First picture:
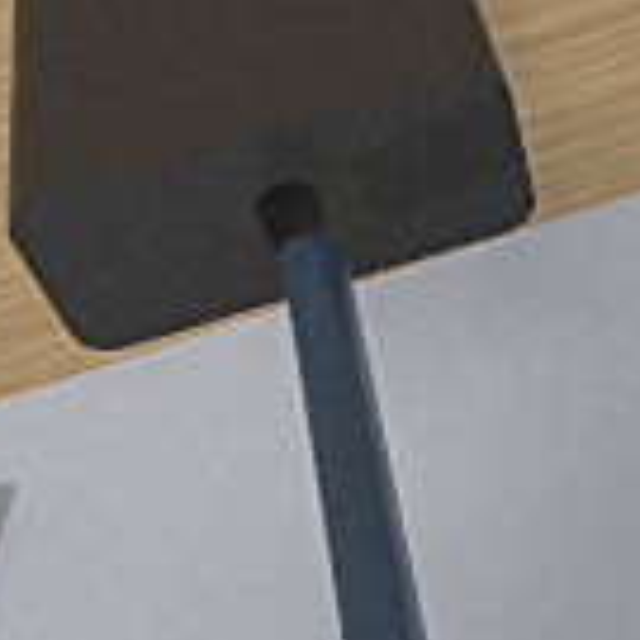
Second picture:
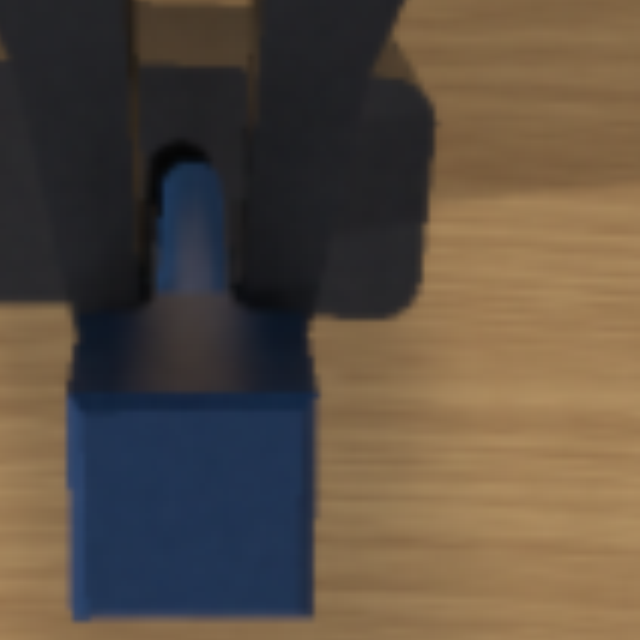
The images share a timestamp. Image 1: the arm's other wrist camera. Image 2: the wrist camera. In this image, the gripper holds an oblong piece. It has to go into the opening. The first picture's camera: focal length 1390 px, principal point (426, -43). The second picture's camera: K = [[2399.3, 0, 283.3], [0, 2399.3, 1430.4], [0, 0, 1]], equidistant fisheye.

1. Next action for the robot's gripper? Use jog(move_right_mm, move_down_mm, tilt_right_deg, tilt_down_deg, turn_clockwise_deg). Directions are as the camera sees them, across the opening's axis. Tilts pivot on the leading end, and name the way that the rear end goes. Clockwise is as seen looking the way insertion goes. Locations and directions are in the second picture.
jog(-1.2, -0.5, 0, 0, 3)
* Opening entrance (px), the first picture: (294, 221)
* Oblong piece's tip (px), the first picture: (316, 269)
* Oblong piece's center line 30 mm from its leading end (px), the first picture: (372, 568)
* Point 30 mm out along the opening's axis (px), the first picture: (344, 499)
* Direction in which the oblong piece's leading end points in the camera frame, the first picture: [-0.21, -0.62, 0.76]
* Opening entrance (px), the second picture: (179, 198)
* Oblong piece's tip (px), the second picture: (192, 216)
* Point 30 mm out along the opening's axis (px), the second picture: (177, 268)
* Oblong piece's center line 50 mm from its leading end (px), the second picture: (192, 352)
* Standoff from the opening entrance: 0.0061 m
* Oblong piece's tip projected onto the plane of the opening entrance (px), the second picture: (192, 203)
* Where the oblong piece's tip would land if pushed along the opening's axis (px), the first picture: (307, 220)
